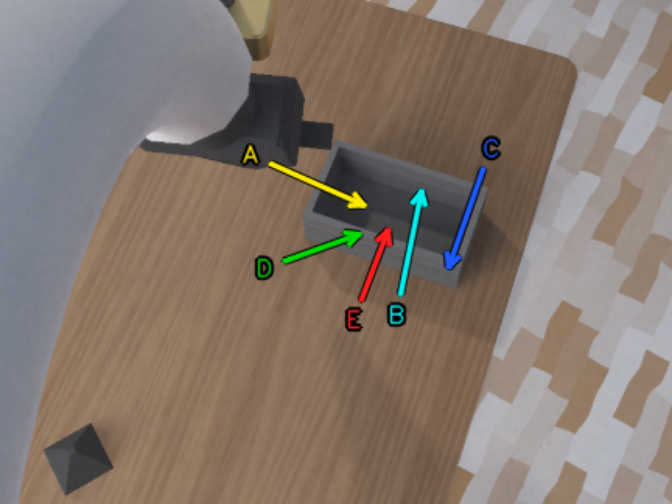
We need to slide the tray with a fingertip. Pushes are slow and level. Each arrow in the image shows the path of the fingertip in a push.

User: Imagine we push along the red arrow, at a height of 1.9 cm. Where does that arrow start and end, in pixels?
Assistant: From [361, 299] to [388, 230]

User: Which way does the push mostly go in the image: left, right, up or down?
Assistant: up

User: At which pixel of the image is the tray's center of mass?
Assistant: [394, 216]

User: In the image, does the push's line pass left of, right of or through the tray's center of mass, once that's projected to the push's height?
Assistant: Through it

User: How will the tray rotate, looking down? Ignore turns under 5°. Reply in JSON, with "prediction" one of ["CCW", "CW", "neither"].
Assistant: {"prediction": "neither"}
